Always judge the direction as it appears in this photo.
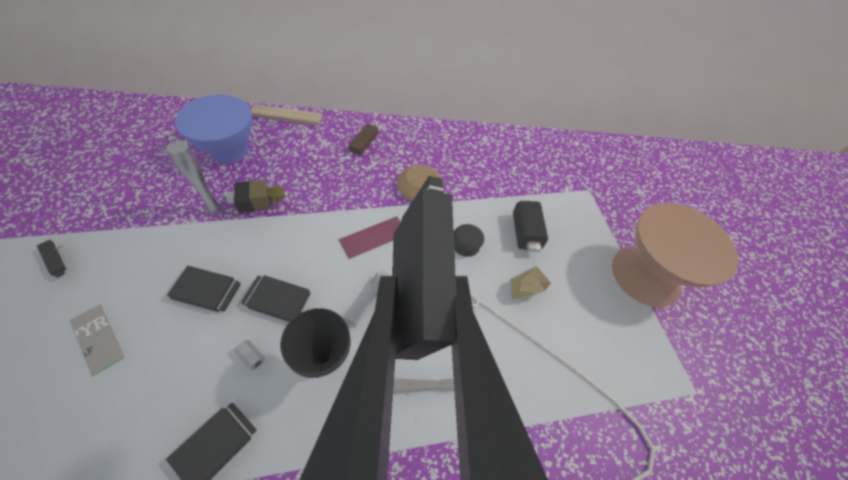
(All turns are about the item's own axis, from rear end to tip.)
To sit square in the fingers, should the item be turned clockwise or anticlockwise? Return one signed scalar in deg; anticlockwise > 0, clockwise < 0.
20
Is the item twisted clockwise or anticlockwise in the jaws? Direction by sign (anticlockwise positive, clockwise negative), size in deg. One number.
-20
